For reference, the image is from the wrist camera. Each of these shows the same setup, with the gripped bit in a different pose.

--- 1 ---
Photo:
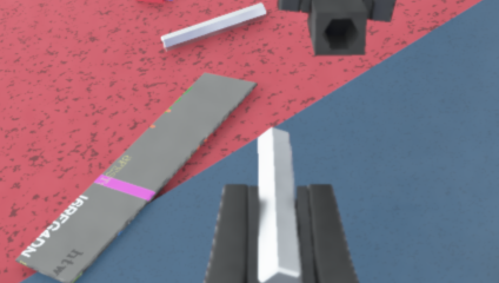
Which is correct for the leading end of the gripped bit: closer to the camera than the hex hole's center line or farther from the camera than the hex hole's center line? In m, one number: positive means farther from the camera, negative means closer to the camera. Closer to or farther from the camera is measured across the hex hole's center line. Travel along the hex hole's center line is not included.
0.0228
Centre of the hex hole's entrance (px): (340, 34)
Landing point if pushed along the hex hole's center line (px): (274, 138)

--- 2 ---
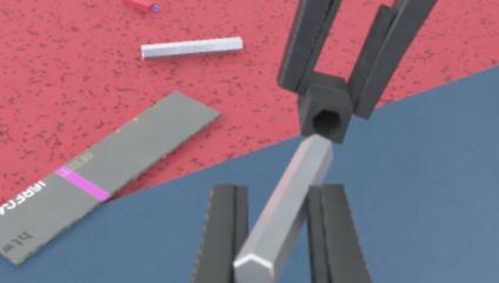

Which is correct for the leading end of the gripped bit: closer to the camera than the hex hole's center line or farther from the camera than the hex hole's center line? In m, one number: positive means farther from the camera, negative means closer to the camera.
-0.0039
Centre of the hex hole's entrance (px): (326, 123)
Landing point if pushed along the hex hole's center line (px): (312, 111)

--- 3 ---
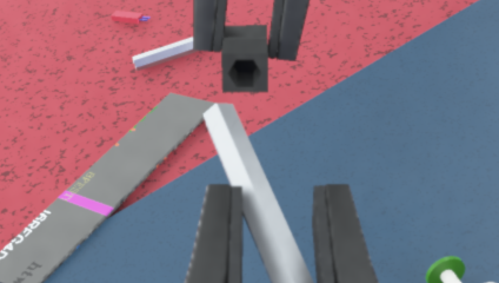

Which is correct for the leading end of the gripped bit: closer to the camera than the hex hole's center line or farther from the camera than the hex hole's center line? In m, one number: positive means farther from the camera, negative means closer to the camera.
0.0035
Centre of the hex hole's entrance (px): (244, 73)
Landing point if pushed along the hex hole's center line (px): (221, 84)
